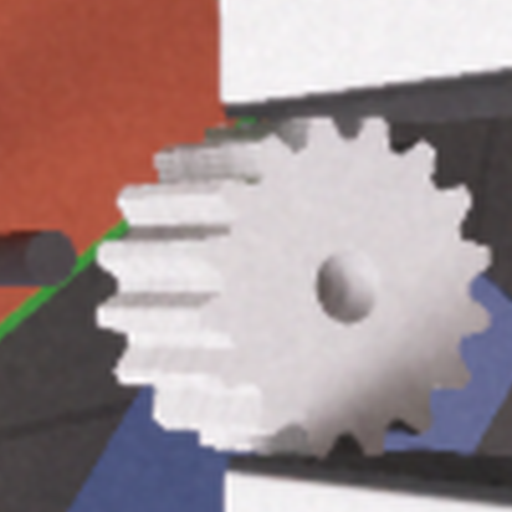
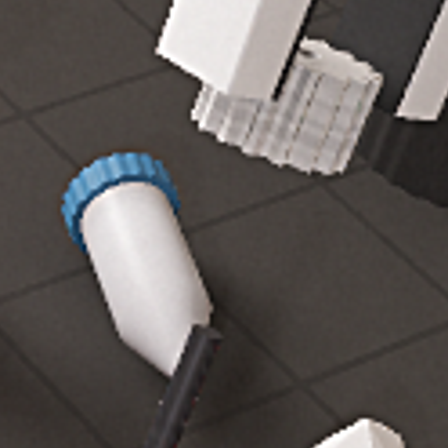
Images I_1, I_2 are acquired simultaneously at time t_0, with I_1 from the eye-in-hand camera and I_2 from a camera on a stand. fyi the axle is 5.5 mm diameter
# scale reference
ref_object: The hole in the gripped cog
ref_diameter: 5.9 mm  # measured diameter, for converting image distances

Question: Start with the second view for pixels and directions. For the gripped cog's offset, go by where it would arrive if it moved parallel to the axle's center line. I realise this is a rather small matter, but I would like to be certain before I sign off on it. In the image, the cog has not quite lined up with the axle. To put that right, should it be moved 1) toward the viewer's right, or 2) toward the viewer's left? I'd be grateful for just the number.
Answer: 1
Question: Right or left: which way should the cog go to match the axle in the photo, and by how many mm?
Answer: Right, 2.7 mm
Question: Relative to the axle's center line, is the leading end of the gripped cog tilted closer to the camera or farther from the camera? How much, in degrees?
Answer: 0 degrees
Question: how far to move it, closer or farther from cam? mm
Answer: farther, 1.4 mm
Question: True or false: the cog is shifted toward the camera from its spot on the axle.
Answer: True
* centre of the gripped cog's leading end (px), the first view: (238, 287)
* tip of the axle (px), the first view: (51, 258)
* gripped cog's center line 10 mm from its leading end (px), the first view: (306, 286)
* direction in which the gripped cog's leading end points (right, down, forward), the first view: [-0.35, 0.02, 0.94]
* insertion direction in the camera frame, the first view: [-0.35, 0.02, 0.94]
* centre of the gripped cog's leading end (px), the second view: (268, 141)
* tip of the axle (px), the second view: (207, 331)
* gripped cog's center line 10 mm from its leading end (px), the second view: (291, 84)
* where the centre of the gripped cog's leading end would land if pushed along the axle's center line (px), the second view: (191, 328)
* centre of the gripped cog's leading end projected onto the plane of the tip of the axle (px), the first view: (42, 288)
